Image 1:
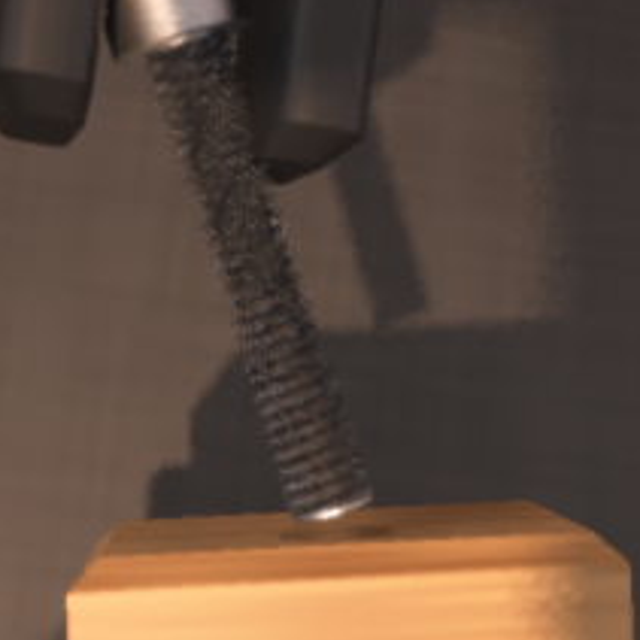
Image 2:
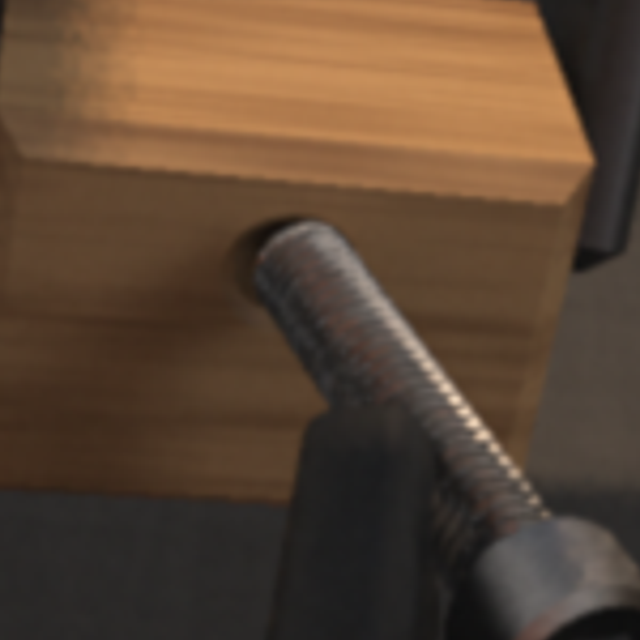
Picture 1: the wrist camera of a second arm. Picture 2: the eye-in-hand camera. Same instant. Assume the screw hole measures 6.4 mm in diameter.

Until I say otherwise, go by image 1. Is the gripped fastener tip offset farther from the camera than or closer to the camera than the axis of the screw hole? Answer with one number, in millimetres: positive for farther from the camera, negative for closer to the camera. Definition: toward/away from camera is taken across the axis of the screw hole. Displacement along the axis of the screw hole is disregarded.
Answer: -1.7

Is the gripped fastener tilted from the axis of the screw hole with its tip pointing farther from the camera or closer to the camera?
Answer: farther

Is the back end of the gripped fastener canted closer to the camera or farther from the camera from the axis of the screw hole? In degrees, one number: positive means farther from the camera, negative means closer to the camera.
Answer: -4

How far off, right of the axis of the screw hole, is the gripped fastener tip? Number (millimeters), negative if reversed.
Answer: -0.1

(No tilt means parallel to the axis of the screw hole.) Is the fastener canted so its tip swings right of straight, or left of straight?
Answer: Right

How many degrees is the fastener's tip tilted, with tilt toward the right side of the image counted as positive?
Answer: 15°
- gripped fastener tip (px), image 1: (334,509)
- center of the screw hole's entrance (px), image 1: (337,533)
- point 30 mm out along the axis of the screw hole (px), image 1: (318,82)
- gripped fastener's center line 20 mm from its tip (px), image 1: (240,216)
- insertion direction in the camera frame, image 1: [0.04, 1.00, 0.01]
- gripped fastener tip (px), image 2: (300,266)
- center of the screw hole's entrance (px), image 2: (289,274)
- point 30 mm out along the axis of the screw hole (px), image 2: (332,623)
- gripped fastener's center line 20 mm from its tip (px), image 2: (436,462)
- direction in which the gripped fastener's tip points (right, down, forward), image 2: [-0.45, -0.33, 0.83]
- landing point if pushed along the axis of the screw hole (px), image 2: (298,250)
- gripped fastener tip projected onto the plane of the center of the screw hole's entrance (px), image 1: (335,536)

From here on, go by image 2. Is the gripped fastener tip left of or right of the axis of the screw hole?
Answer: right

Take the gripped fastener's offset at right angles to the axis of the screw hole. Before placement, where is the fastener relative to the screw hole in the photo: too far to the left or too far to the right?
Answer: It's too far to the right.
